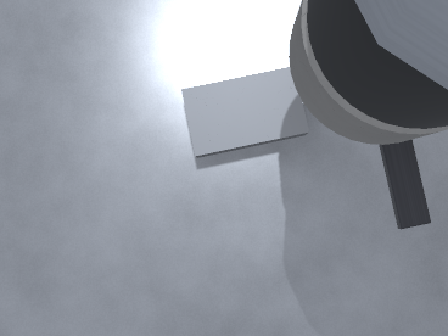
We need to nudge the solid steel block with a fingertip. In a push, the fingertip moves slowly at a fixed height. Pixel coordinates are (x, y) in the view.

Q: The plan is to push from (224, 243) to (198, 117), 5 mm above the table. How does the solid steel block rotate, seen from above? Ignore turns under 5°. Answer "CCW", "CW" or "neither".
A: CW
